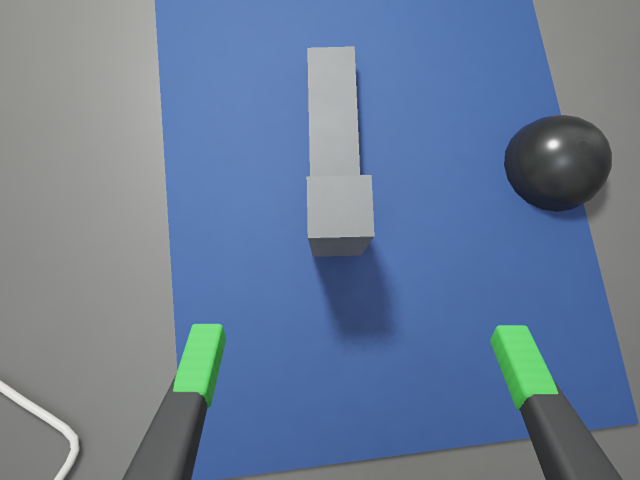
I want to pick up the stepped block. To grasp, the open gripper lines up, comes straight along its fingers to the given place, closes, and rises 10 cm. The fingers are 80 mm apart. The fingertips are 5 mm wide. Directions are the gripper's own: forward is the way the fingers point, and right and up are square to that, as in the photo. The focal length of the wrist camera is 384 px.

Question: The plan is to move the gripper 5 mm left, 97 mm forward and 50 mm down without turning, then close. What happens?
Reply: It's held firmly, and lifts cleanly.
